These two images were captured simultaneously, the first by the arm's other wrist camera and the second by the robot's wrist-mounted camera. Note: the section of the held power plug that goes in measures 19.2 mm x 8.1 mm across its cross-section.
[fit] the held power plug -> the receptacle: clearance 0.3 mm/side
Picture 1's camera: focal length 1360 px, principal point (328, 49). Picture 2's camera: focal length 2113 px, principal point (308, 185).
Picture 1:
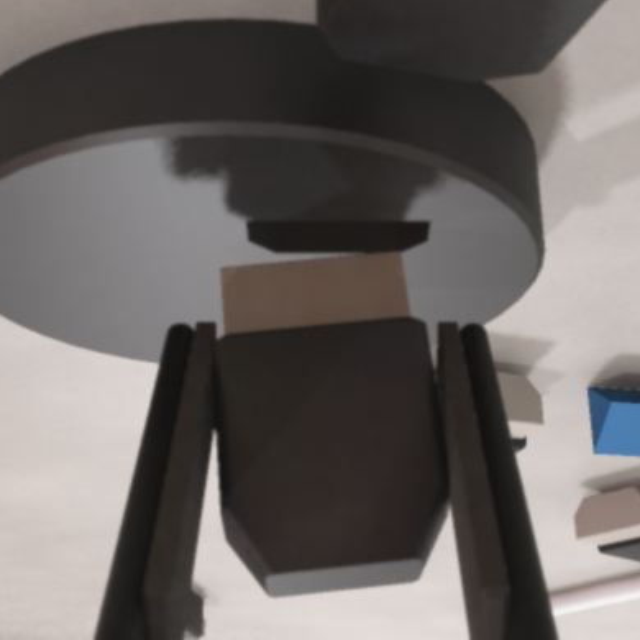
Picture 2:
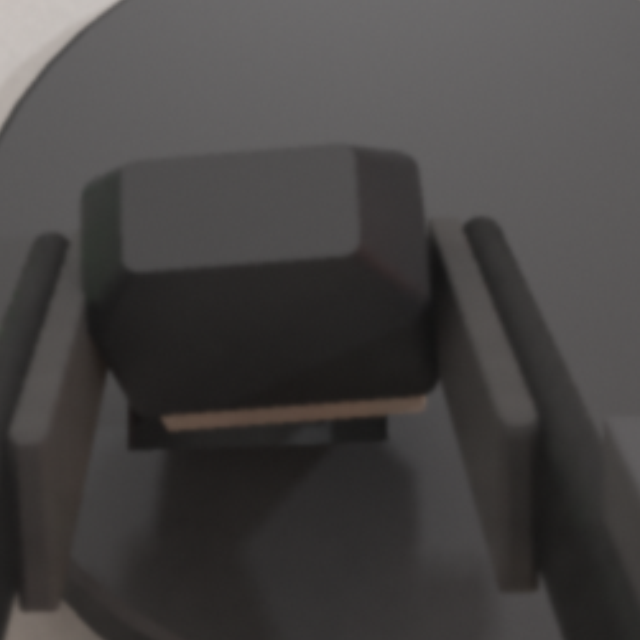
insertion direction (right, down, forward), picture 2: [0.00, 0.48, 0.88]

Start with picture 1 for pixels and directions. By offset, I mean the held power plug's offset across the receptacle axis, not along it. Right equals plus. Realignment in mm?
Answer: 3 mm

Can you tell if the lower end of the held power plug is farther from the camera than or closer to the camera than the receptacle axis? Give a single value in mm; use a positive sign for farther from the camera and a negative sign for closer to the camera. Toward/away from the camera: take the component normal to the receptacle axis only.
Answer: 0

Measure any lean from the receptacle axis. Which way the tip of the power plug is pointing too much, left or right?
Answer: It points too much to the left.

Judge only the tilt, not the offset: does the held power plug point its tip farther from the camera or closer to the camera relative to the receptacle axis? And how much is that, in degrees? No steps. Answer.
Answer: farther, 5°
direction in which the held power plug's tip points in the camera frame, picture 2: [0.10, 0.40, 0.91]
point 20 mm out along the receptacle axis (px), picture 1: (338, 417)
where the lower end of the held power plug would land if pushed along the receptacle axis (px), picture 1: (311, 236)
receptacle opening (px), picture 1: (338, 237)
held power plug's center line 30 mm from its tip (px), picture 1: (341, 558)
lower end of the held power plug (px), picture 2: (294, 370)
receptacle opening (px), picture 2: (256, 392)
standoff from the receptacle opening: 5 mm
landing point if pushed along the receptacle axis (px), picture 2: (294, 394)
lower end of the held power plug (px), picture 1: (311, 275)
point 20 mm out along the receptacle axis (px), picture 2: (250, 279)

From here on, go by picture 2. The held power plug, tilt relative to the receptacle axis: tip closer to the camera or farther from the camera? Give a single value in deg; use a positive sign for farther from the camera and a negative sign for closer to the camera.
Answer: 5
